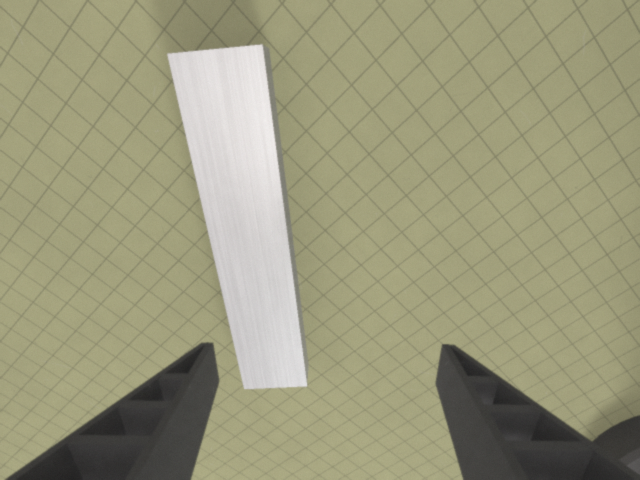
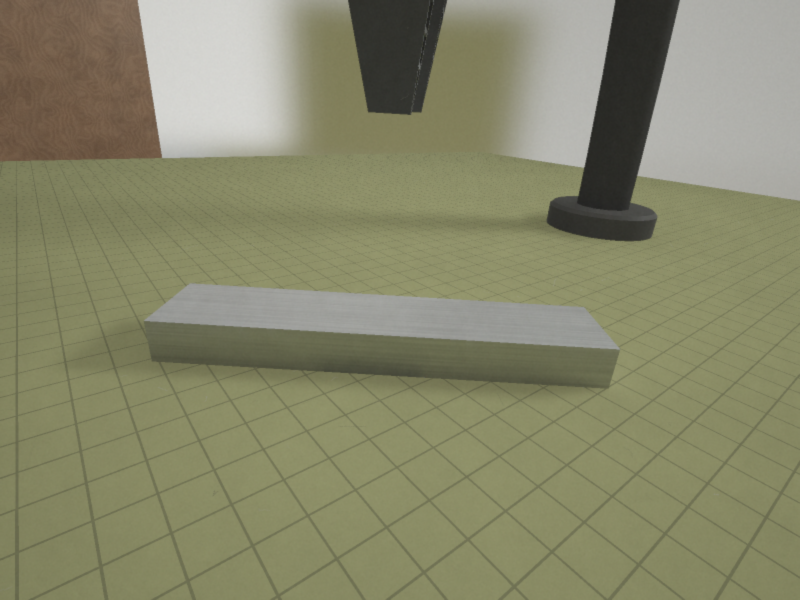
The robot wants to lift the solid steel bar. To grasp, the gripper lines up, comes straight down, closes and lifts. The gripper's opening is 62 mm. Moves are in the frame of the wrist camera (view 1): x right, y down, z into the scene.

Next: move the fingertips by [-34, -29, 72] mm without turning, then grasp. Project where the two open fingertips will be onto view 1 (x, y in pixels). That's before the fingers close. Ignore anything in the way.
[189, 251] and [317, 251]

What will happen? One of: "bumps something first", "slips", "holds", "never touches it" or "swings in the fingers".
holds
